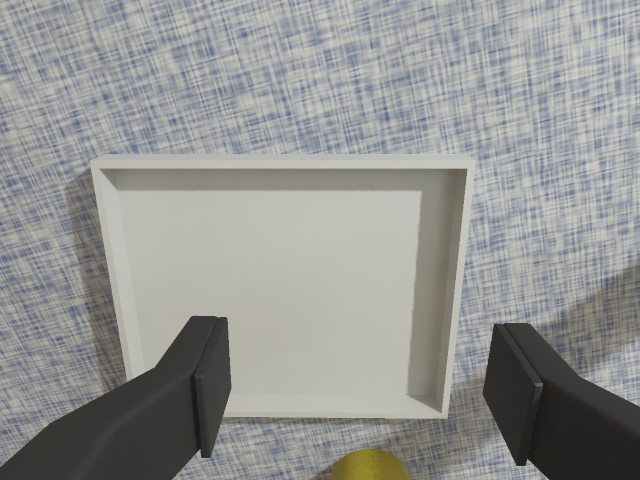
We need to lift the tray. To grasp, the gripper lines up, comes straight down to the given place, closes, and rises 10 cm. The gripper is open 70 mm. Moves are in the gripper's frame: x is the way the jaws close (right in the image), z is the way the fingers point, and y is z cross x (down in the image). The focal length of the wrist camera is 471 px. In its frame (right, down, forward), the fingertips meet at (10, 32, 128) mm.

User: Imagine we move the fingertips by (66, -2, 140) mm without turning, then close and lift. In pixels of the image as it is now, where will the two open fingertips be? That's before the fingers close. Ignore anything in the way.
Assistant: (399, 207) and (526, 209)

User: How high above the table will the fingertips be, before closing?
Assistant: 10 mm

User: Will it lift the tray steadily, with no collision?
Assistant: Yes.

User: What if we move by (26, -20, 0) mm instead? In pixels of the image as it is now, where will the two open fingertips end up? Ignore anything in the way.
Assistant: (327, 288) and (601, 294)

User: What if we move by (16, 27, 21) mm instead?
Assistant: (294, 388) and (504, 393)
